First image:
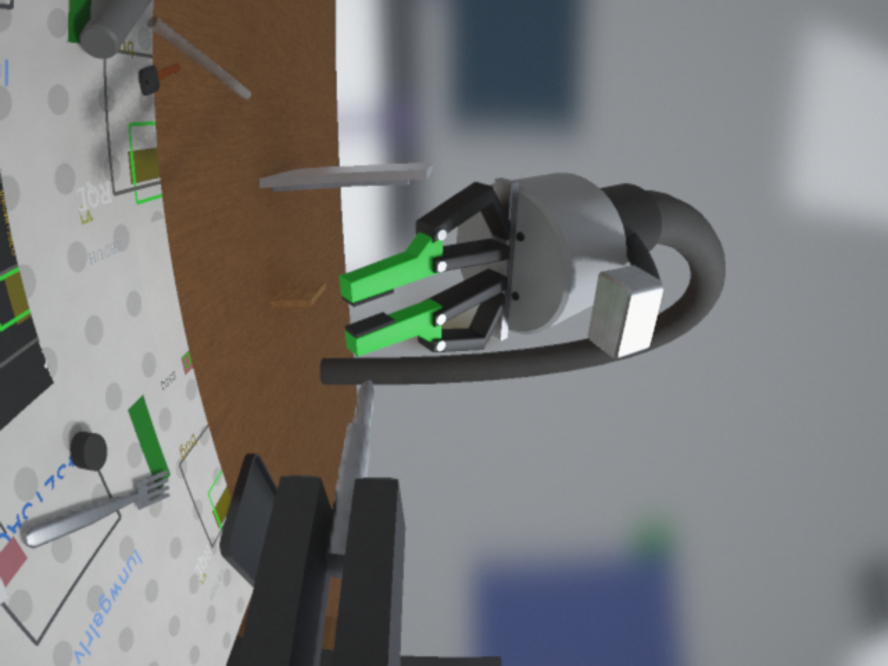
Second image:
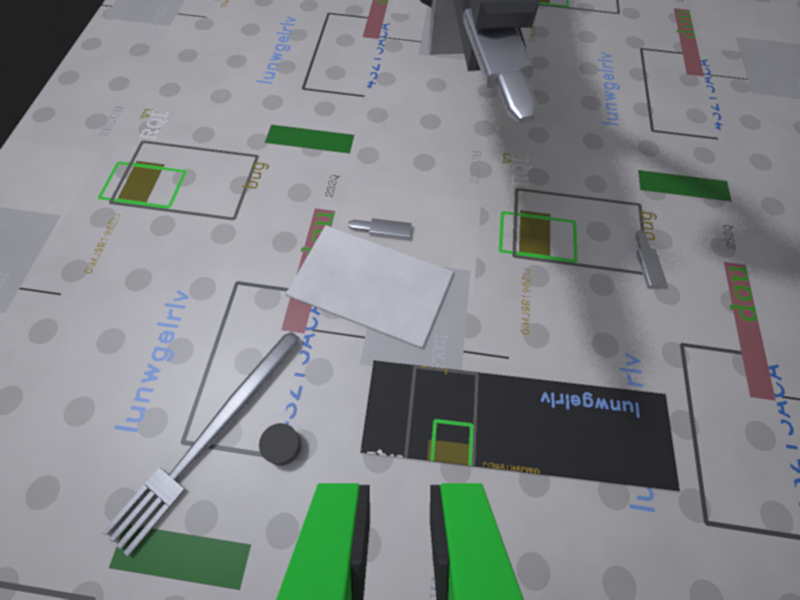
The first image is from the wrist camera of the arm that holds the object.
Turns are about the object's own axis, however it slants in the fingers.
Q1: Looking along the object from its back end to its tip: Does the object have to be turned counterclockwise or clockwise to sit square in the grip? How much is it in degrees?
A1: Counterclockwise, 8°
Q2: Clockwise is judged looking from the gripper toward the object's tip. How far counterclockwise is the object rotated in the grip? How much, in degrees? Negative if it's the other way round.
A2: -8
